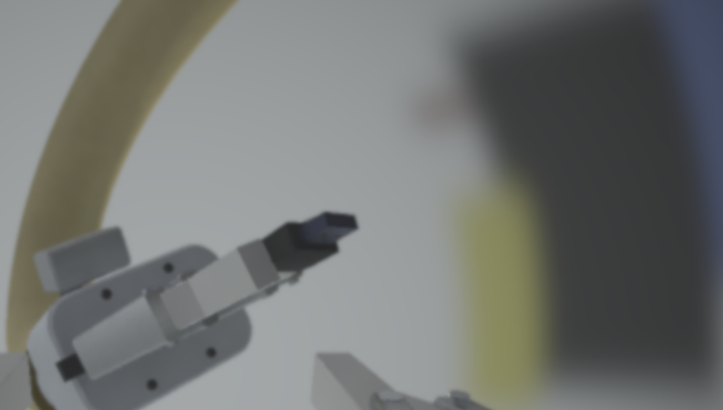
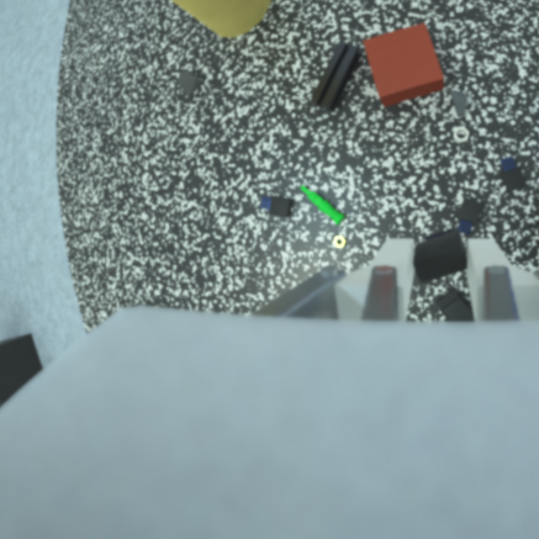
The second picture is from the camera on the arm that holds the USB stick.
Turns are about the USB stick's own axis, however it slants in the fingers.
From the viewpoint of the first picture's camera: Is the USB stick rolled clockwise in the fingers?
yes

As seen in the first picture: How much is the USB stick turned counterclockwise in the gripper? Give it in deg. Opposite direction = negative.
-20
